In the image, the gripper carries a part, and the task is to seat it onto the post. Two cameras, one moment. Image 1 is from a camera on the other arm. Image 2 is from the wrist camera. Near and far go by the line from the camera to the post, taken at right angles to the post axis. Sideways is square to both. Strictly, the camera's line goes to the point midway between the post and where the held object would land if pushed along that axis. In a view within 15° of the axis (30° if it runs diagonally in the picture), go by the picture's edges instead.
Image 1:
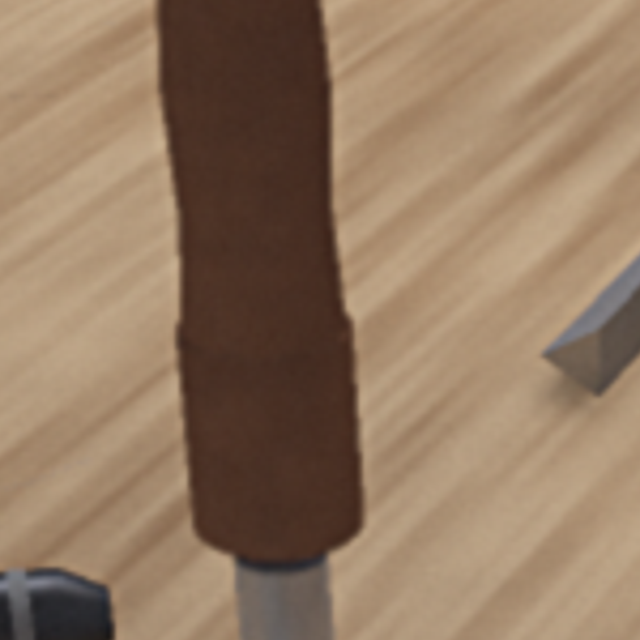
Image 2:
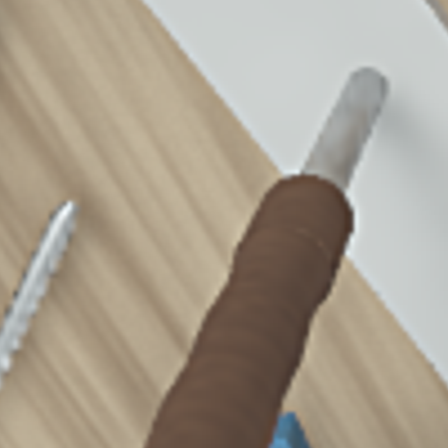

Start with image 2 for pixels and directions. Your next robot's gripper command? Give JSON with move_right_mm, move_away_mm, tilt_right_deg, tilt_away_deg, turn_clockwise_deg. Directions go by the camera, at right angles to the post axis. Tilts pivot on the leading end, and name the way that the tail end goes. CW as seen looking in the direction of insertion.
{"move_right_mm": 0.0, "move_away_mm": 0.1, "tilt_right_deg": 0, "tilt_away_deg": 0, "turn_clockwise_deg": 0}
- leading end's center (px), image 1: (279, 527)
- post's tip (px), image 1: (280, 554)
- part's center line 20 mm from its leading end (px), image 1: (254, 202)
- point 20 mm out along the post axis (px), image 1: (256, 232)
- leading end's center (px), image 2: (307, 216)
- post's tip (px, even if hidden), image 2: (310, 210)
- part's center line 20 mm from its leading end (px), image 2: (266, 307)
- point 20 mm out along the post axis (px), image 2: (270, 298)
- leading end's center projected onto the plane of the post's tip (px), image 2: (310, 209)
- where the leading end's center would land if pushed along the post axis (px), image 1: (281, 553)
